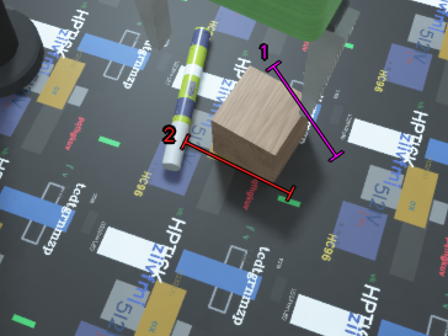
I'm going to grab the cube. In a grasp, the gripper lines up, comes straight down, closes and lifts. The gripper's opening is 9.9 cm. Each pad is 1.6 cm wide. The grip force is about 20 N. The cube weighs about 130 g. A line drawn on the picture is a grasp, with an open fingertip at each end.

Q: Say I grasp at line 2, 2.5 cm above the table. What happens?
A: The fingers miss it, and close on air.
